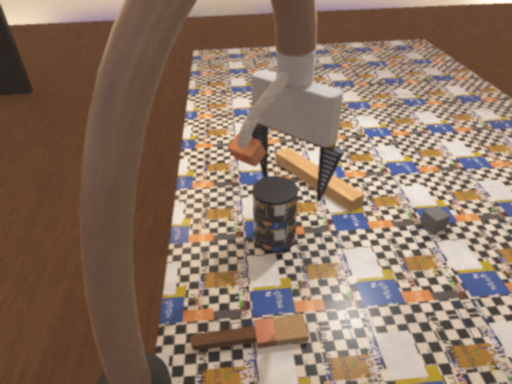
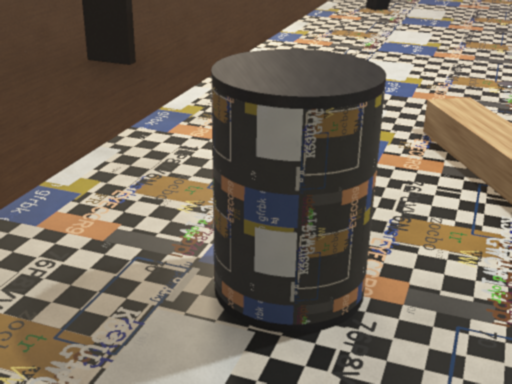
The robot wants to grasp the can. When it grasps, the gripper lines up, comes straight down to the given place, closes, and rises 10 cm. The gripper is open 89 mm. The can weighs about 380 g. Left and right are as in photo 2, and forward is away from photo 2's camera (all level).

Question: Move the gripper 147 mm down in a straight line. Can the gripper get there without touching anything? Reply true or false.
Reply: false
